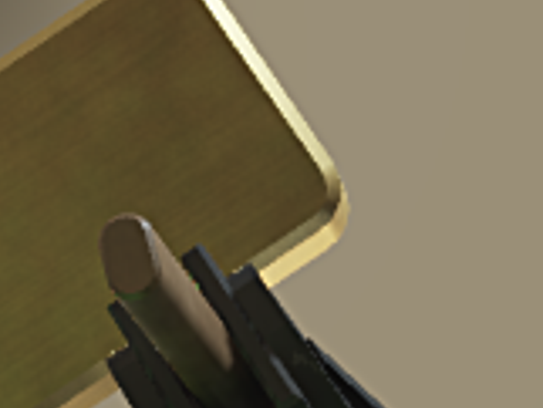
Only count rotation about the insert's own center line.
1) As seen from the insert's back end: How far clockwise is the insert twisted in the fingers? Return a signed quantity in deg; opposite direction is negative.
-17

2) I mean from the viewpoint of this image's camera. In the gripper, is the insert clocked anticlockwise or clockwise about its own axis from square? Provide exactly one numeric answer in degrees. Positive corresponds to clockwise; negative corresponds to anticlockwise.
+17

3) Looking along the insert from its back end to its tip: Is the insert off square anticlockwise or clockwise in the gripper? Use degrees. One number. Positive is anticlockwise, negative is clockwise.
+17
